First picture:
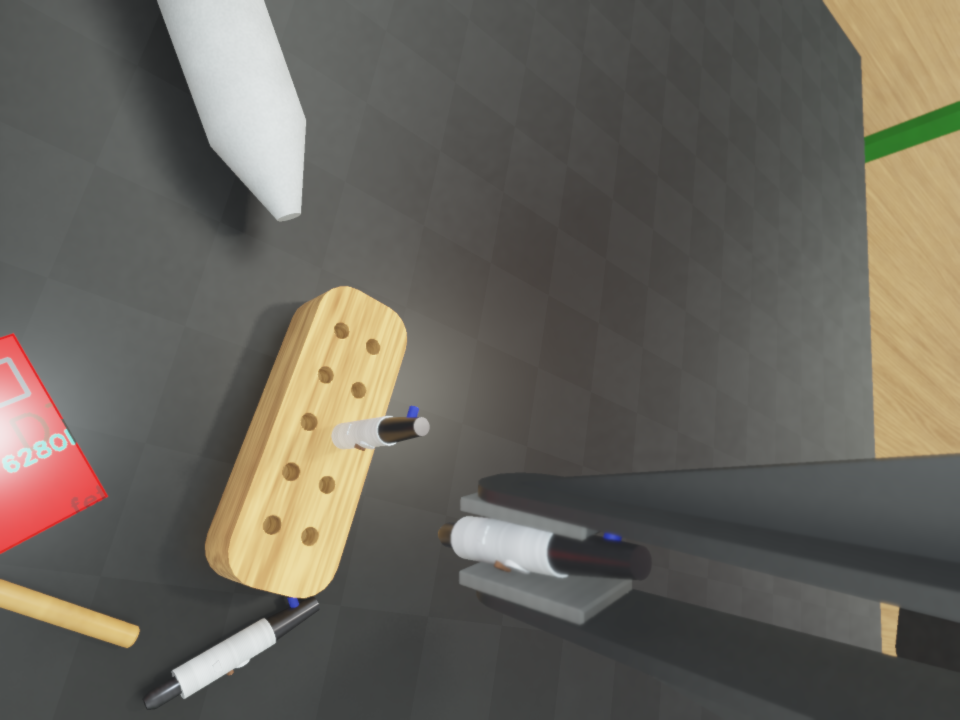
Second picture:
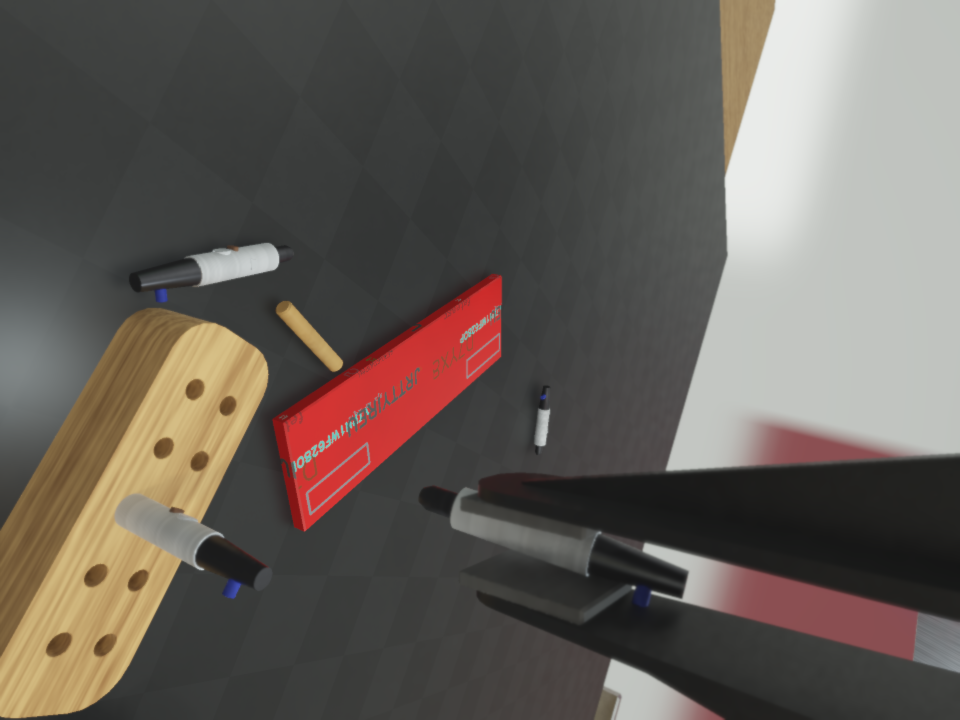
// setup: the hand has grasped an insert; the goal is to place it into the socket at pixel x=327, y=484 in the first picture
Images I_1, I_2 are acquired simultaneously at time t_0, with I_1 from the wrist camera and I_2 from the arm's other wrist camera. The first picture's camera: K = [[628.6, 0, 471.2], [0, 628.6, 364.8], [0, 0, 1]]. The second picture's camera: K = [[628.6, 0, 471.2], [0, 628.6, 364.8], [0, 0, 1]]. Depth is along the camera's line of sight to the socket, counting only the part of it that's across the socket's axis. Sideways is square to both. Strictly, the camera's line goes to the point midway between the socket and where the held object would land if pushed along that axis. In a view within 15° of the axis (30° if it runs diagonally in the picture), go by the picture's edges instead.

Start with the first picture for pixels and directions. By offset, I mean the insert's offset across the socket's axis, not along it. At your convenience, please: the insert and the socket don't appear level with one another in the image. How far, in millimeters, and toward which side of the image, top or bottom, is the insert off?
Toward the bottom, 10.0 mm
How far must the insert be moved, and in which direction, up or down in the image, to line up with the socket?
10.0 mm up
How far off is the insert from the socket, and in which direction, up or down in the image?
10.0 mm down
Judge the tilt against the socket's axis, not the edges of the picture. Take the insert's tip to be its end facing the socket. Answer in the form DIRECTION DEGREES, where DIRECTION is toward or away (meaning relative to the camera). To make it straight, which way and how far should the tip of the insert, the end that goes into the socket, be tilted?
toward 3
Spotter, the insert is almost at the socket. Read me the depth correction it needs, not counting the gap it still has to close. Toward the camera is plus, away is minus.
-5.3 mm
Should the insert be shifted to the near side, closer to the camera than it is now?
No
